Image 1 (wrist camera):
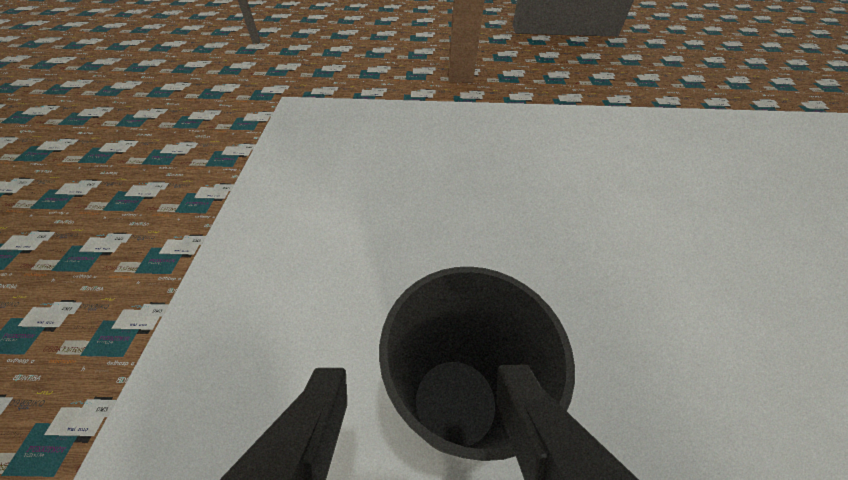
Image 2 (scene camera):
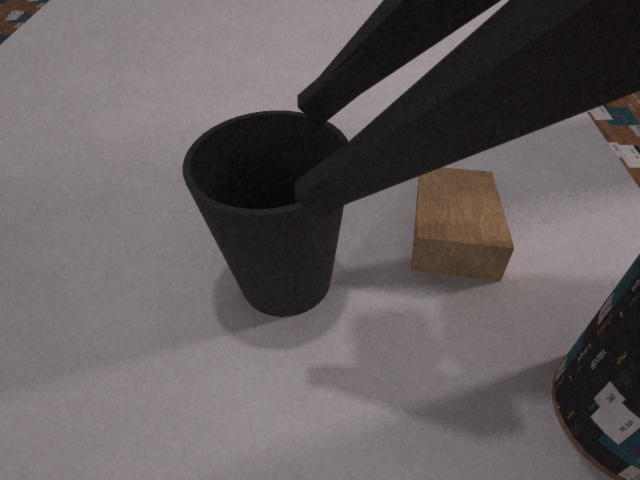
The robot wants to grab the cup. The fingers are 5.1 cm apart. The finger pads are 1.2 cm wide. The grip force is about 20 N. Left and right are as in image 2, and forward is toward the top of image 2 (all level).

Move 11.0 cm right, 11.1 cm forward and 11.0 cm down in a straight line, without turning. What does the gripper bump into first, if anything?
The wooden wedge
